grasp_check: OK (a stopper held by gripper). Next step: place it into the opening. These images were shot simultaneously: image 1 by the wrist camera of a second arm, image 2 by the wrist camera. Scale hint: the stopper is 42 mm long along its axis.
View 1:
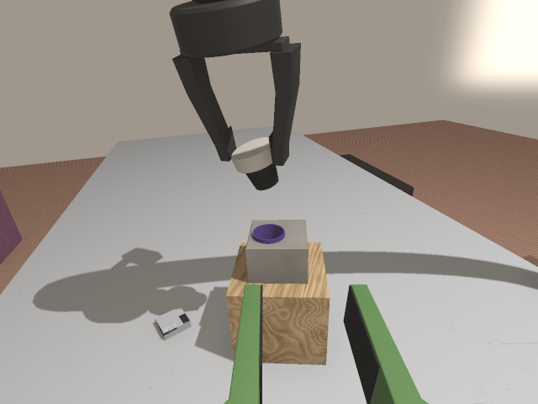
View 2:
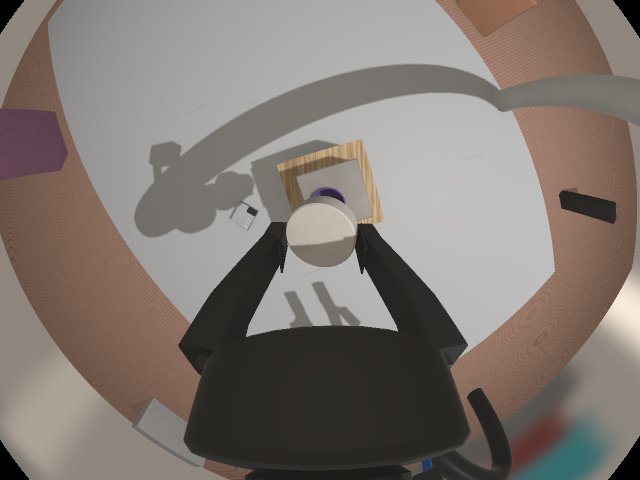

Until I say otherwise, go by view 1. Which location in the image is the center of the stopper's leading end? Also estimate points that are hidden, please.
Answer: [266, 183]
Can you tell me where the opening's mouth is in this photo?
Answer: [268, 231]
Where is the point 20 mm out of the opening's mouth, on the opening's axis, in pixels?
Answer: [267, 215]
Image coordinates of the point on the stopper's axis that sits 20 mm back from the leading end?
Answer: [260, 167]
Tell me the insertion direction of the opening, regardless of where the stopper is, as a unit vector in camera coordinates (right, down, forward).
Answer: [0.05, 0.90, 0.43]
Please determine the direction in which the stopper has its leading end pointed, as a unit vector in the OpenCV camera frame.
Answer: [0.35, 0.78, 0.51]
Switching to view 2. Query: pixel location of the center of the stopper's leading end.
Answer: [331, 212]
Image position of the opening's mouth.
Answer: [328, 205]
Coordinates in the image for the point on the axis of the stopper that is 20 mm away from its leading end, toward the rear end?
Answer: [326, 223]
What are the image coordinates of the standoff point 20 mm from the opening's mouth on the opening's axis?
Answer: [329, 208]
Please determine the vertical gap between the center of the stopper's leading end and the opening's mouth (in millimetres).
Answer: 57.4
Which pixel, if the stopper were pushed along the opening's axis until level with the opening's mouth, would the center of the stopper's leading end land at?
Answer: [328, 203]
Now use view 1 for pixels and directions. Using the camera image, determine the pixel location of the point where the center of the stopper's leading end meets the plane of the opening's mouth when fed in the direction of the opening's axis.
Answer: [269, 230]
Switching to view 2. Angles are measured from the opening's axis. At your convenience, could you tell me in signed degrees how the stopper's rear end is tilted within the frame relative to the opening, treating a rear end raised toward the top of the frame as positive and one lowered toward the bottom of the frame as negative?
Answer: -12.9°
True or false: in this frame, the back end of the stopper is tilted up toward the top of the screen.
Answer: False
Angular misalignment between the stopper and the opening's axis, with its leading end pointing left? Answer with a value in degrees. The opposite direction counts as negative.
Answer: -13.9
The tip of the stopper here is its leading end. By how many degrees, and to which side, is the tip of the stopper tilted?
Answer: 13.9° to the right
